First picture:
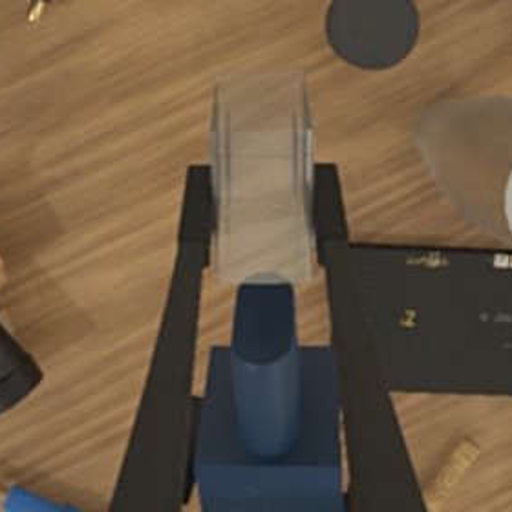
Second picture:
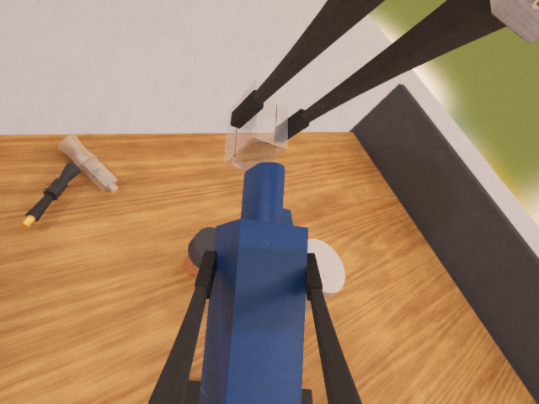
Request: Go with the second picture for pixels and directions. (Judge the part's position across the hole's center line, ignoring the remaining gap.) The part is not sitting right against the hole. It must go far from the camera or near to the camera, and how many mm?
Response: Far from the camera, by 9 mm.
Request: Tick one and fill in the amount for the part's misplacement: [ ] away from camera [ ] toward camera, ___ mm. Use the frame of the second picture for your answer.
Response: Toward camera, 9 mm
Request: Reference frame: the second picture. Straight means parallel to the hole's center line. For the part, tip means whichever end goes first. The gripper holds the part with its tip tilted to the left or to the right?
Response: The tip is tilted to the right.
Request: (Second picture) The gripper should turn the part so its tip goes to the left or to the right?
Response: So the tip goes to the left.
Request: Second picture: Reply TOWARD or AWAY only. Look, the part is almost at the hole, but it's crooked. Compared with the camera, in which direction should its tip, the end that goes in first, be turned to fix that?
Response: AWAY
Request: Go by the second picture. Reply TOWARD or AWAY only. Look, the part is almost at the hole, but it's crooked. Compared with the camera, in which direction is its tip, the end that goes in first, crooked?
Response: TOWARD
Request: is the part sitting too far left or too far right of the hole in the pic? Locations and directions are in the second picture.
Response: too far right
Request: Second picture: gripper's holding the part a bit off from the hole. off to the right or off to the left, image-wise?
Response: to the right
